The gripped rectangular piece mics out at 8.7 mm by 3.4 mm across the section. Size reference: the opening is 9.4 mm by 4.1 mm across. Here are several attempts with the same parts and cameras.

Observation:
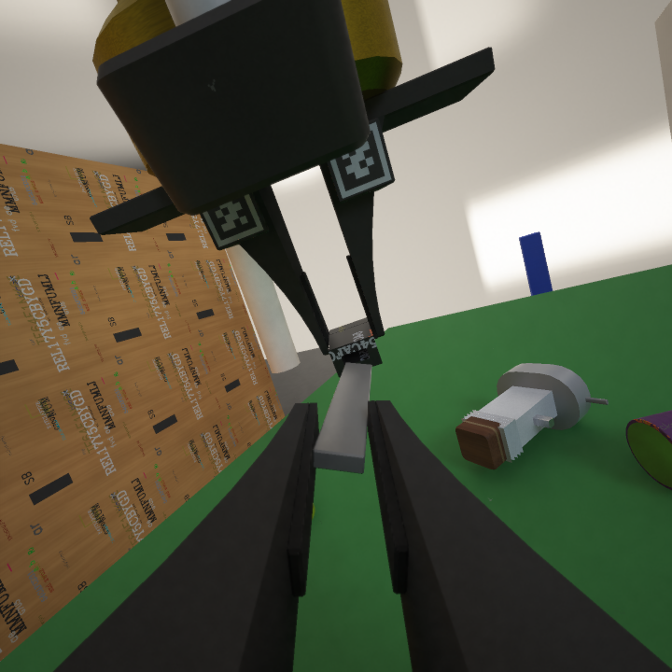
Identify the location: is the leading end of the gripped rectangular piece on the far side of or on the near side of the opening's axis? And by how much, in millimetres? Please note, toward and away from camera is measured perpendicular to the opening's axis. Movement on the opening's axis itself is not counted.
Far side, 2 mm

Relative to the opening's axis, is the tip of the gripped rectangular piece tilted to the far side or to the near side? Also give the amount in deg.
Far side, 8 degrees

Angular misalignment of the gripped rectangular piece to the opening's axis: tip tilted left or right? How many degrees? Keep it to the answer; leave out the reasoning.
Right, 6 degrees

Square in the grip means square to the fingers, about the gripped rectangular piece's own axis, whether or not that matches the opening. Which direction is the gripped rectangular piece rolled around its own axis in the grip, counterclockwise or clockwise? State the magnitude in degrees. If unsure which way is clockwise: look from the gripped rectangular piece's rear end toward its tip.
Clockwise, 5 degrees

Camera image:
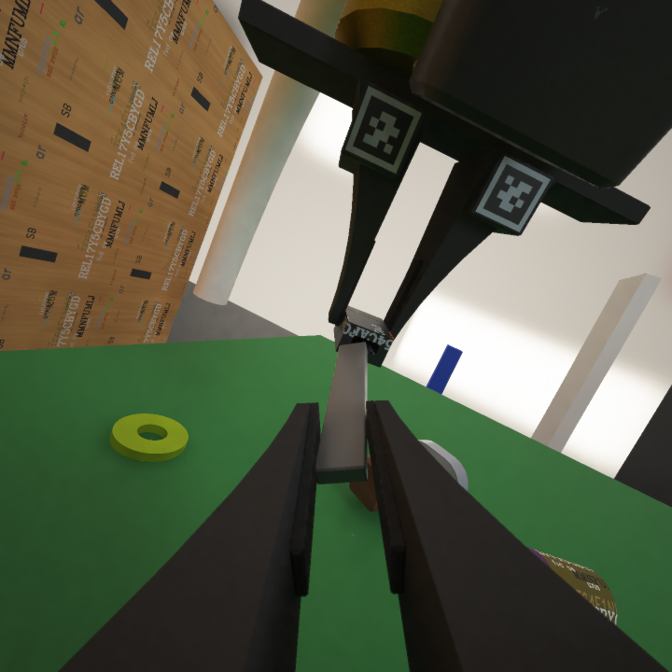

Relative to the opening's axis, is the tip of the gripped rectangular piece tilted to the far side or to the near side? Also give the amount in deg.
0 degrees

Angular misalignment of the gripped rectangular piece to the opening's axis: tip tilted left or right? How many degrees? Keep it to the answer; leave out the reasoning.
Right, 7 degrees

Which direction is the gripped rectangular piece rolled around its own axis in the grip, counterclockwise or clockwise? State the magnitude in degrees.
Counterclockwise, 8 degrees

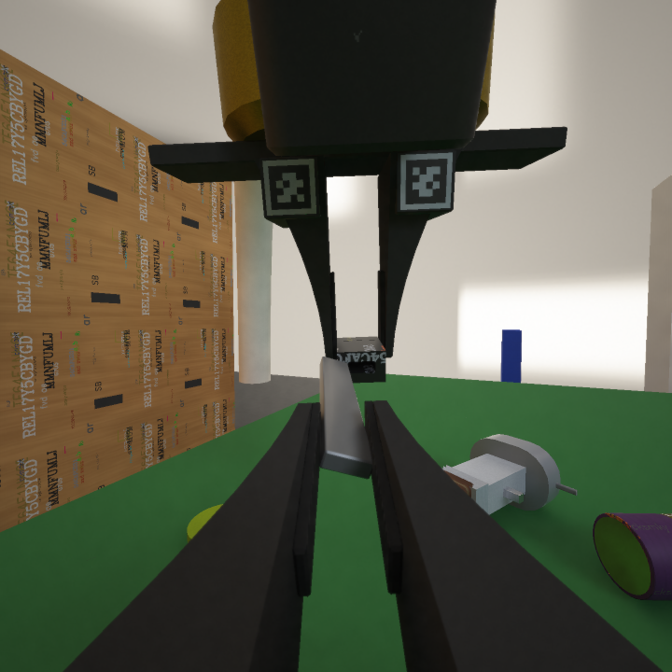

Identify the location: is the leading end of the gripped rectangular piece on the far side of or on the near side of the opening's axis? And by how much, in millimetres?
Near side, 3 mm

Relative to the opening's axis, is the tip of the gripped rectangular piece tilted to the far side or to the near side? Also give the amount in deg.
Near side, 2 degrees

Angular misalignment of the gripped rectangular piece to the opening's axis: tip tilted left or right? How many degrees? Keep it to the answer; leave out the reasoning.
Left, 3 degrees

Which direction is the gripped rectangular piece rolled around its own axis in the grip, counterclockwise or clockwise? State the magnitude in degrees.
Clockwise, 20 degrees

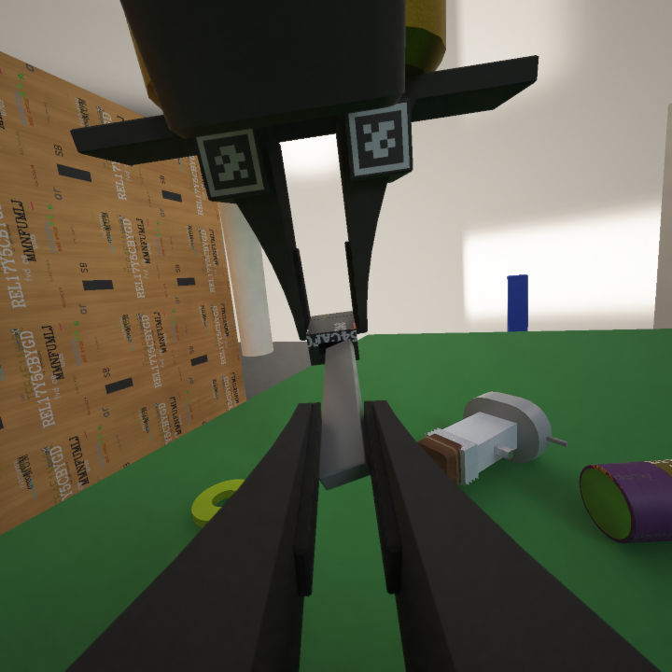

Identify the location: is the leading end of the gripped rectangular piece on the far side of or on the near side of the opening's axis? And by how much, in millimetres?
0 mm

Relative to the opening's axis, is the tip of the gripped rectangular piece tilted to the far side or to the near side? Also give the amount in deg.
Near side, 3 degrees

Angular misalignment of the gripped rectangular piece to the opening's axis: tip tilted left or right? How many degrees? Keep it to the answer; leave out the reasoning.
0 degrees

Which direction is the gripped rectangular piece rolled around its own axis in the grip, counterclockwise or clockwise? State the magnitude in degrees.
Counterclockwise, 23 degrees

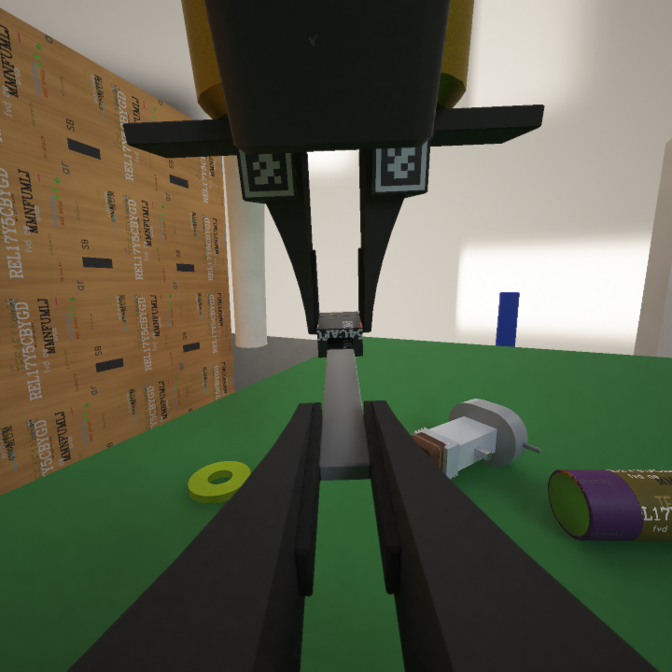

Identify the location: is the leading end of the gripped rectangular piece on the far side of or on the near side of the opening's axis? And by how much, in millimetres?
0 mm

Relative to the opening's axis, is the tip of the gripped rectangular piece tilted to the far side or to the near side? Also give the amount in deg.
0 degrees

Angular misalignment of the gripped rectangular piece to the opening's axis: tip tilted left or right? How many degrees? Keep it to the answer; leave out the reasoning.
0 degrees

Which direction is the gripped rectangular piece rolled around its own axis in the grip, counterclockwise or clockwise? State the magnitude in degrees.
0 degrees

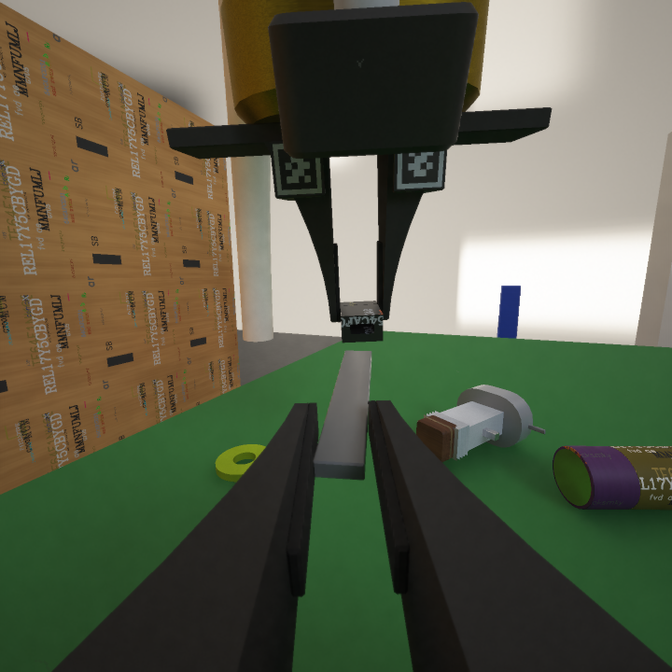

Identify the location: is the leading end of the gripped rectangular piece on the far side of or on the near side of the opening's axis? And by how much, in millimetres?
Far side, 1 mm

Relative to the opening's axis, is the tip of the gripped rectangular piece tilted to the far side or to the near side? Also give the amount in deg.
Far side, 3 degrees

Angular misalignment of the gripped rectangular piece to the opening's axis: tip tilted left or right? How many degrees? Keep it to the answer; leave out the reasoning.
Right, 7 degrees

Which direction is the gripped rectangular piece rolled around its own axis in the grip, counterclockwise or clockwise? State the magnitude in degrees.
0 degrees

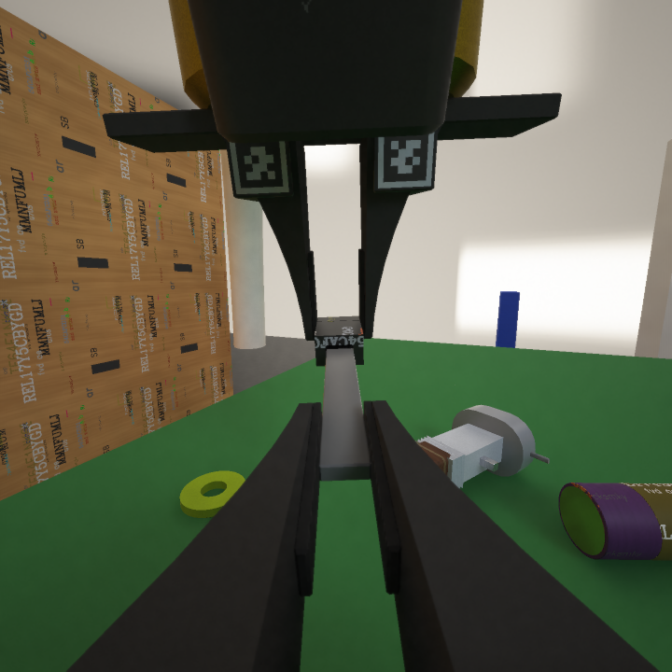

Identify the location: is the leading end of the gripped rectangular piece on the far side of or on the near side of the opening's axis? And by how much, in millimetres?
0 mm

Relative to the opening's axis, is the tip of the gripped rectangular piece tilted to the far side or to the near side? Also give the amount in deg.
0 degrees

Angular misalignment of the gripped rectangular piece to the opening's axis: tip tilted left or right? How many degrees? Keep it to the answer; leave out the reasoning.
0 degrees

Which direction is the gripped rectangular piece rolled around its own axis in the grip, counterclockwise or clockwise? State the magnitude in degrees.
0 degrees

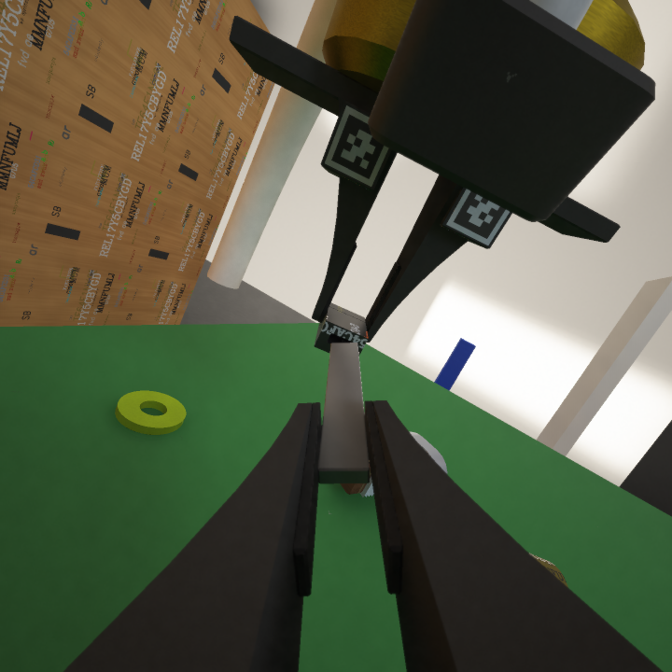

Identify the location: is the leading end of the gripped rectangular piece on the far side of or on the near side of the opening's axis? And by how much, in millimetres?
Near side, 2 mm

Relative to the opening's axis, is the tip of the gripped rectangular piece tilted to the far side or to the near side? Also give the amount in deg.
0 degrees

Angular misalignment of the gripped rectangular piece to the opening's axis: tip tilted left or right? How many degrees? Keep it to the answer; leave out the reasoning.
0 degrees

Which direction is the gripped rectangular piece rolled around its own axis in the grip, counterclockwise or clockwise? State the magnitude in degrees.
0 degrees
